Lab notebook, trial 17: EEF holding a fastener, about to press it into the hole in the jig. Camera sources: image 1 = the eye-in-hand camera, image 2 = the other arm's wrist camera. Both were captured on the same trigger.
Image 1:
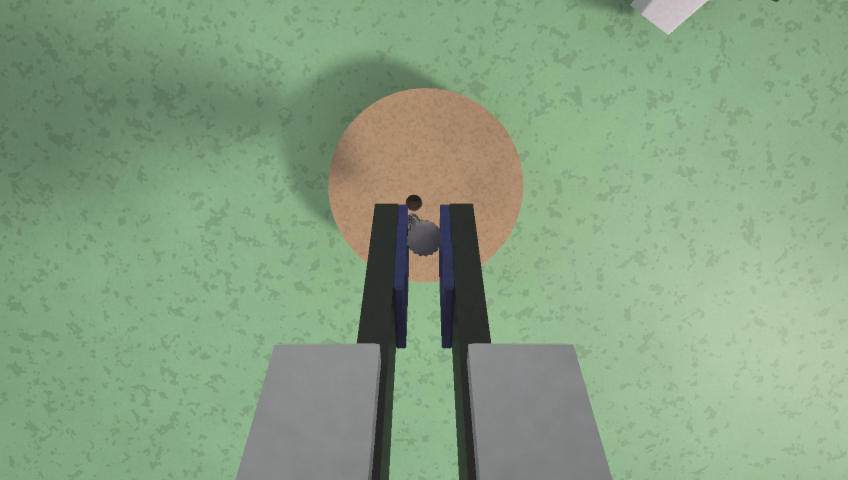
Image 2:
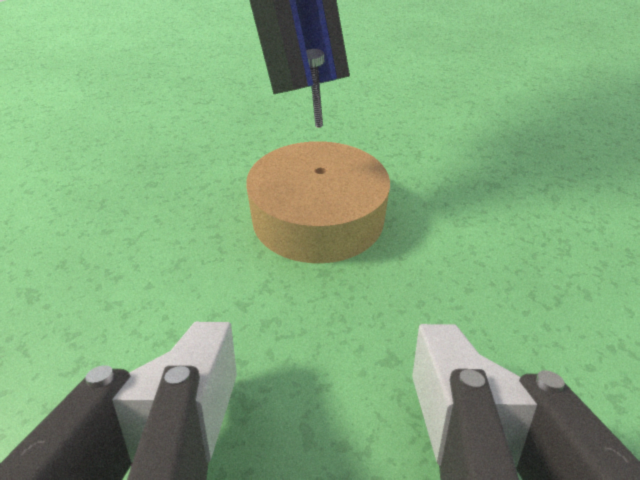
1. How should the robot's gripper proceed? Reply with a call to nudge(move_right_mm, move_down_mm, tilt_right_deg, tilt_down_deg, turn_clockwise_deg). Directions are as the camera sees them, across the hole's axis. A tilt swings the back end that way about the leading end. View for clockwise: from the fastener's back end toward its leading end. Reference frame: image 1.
nudge(0.0, -1.0, -7, 2, 0)

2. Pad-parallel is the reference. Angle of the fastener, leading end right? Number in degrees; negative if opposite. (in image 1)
-6.9
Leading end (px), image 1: (412, 219)
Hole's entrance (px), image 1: (413, 202)
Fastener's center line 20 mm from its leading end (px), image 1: (421, 234)
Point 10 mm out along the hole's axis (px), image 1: (412, 209)
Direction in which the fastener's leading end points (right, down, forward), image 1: [-0.12, -0.20, 0.97]
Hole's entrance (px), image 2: (320, 170)
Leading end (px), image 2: (319, 125)
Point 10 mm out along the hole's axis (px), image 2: (320, 147)
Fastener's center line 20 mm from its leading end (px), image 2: (313, 70)
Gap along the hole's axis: 18.2 mm
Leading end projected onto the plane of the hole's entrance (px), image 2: (319, 169)
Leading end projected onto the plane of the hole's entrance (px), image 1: (413, 206)
